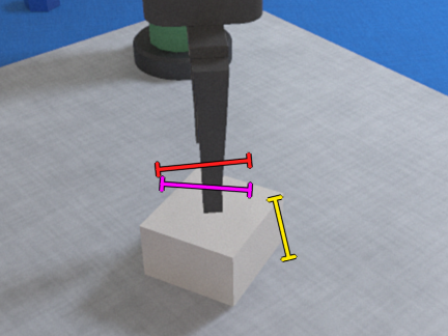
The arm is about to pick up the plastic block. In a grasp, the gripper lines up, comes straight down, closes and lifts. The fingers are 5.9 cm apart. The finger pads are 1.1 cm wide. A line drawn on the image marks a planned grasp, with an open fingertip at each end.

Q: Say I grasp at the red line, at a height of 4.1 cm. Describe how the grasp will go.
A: The fingers miss it, and close on air.
